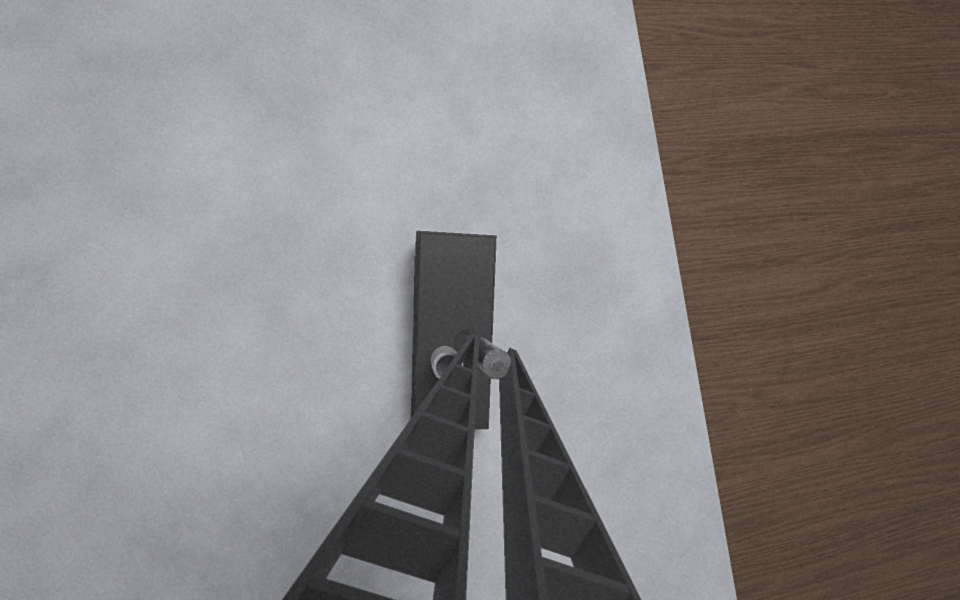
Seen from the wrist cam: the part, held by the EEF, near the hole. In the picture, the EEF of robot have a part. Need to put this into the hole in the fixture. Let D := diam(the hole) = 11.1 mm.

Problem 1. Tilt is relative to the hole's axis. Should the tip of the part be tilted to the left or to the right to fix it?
The tip should be tilted to the right.
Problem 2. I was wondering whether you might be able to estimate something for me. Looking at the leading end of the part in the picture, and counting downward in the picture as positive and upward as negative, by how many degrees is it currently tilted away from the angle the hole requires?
-2.4°
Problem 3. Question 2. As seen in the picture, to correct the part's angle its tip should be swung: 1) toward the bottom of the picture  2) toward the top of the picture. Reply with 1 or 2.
1
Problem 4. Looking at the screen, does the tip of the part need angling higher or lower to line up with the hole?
Lower
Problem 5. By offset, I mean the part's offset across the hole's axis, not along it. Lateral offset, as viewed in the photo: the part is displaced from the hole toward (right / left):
Right
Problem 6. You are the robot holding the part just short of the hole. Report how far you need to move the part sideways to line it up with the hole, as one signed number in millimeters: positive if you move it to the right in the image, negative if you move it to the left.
-6.4 mm
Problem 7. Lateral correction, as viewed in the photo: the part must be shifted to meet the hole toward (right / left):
Left
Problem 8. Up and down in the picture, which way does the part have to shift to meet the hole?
Down
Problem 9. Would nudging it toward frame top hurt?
Yes
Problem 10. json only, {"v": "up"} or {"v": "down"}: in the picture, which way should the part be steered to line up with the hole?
{"v": "down"}
